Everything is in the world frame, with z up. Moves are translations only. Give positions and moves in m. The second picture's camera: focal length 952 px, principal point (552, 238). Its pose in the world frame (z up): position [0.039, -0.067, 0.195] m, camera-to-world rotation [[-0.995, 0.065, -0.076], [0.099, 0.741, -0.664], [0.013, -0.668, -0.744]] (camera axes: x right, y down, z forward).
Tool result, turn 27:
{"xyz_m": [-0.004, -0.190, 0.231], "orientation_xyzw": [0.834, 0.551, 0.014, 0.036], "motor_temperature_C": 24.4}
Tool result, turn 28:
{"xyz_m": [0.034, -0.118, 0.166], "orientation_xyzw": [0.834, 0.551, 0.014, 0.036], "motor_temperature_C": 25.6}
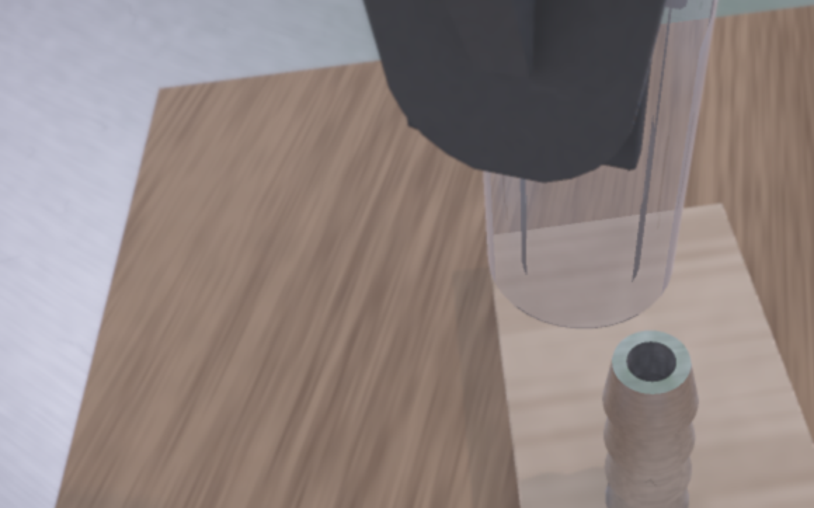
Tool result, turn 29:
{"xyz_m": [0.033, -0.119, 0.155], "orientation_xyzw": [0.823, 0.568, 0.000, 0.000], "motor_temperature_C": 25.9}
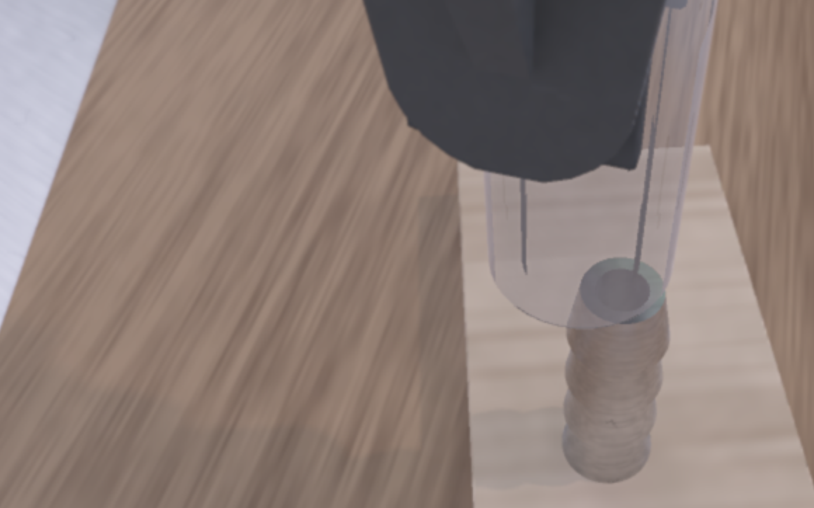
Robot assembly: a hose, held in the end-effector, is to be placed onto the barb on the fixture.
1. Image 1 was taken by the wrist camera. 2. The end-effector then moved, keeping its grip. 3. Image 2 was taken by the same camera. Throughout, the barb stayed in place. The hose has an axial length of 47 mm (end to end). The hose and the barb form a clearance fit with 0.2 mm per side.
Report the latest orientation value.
[0.823, 0.568, 0.000, 0.000]
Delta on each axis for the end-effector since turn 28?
[-0.001, -0.001, -0.011]
